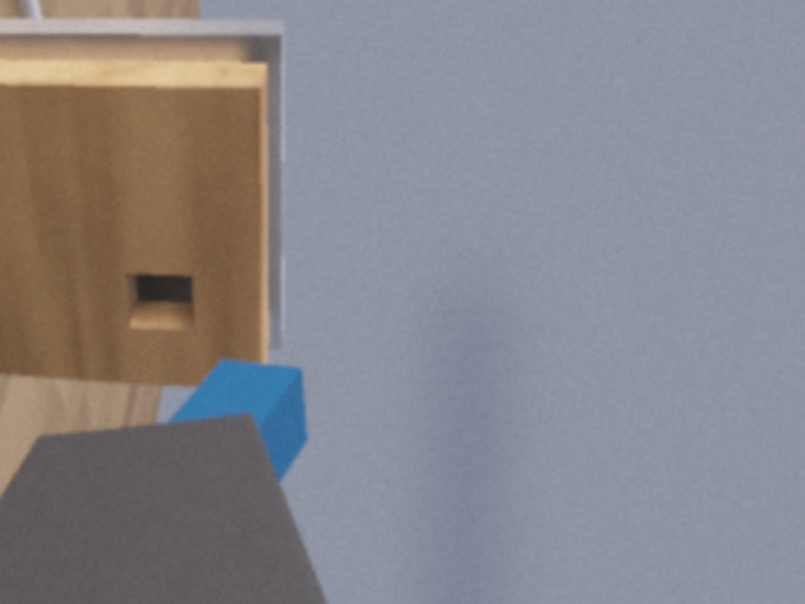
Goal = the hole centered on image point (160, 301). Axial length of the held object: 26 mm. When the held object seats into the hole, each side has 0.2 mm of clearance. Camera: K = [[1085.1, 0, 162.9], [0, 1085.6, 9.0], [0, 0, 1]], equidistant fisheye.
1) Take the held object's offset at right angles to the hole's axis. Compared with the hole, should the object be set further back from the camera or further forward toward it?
Further back
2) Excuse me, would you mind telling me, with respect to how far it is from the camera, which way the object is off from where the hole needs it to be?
Too near the camera
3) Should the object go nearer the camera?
No
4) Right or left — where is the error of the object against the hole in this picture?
Right
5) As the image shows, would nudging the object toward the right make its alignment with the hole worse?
Yes
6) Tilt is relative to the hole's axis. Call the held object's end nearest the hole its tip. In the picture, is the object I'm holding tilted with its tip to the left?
No
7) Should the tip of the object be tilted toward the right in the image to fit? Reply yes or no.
no
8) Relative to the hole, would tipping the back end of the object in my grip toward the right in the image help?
Yes
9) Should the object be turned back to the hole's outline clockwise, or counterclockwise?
clockwise
